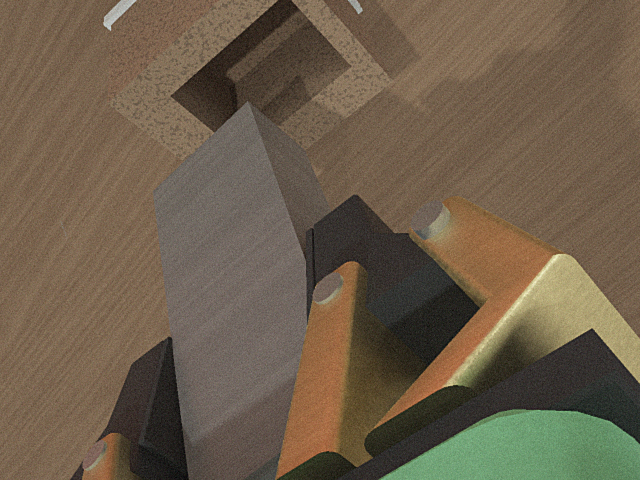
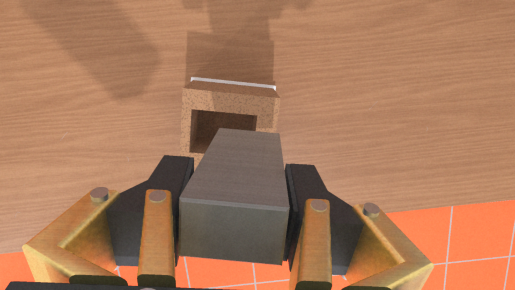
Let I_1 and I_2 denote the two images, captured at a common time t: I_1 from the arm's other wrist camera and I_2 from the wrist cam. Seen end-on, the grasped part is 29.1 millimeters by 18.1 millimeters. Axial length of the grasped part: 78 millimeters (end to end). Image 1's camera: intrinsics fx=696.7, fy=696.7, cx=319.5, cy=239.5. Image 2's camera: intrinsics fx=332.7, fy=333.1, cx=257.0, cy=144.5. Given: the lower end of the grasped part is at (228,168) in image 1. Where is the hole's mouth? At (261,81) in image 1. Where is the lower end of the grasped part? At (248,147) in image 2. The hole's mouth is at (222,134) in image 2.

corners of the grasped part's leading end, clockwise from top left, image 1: (158,188), (247,104), (298,148), (212,225)
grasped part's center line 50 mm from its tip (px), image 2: (240,190)
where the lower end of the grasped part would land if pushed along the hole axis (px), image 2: (247,136)

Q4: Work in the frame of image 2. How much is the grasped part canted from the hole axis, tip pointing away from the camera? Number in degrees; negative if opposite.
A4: 0
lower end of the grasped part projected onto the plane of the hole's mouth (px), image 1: (220,116)

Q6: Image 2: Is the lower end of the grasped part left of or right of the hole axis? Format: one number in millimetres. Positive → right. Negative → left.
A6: 13

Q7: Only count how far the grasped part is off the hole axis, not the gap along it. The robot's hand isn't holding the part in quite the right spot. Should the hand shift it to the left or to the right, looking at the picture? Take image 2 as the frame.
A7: It should shift it to the left.
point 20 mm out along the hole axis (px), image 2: (220,144)
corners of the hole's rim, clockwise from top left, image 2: (191,109), (257,115), (252,157), (189,152)

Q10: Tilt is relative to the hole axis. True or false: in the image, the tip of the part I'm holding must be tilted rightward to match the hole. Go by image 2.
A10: False

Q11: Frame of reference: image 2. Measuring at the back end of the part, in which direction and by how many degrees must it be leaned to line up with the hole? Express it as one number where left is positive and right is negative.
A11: -4°
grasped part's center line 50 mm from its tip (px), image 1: (274,333)

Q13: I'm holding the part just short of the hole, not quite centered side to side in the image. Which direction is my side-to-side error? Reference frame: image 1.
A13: Leftward.
